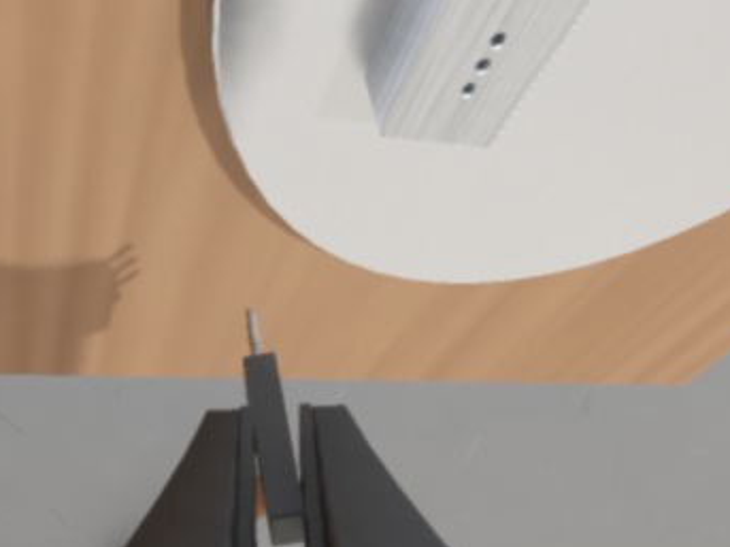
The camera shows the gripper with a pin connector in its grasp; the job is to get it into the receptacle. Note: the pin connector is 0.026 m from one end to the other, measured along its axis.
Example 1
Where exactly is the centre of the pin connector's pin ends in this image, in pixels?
[250, 324]

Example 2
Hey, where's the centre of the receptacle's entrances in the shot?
[482, 66]

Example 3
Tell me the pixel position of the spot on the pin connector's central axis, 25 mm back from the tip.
[286, 526]

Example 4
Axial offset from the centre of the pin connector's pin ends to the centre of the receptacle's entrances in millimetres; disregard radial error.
7.2 mm

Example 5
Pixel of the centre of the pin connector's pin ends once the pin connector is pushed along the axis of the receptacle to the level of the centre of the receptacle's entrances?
[241, 273]

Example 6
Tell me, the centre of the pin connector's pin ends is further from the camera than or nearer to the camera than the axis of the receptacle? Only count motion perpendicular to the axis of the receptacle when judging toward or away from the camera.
Further

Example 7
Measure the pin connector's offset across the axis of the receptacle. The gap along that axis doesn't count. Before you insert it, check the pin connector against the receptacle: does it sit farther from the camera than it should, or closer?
Farther

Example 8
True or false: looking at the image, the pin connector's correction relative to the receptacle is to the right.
True

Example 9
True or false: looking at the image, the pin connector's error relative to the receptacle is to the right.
False

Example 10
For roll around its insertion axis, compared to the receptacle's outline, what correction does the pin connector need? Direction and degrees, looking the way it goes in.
Clockwise 18°

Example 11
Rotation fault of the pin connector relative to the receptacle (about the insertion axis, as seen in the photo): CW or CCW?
CCW

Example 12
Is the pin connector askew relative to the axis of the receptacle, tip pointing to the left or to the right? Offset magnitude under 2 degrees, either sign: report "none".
none
